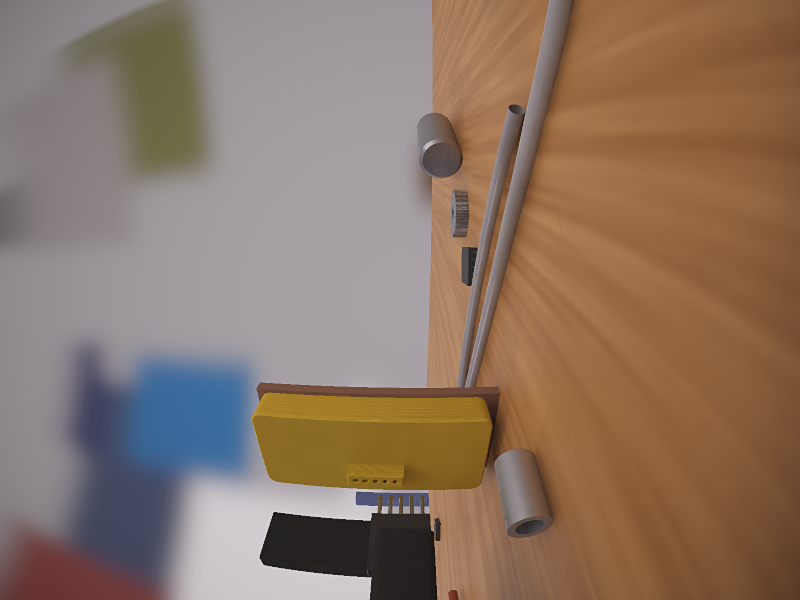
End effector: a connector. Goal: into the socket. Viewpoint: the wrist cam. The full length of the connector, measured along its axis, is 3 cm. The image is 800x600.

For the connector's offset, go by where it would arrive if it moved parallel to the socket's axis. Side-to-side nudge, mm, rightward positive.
-9.2 mm
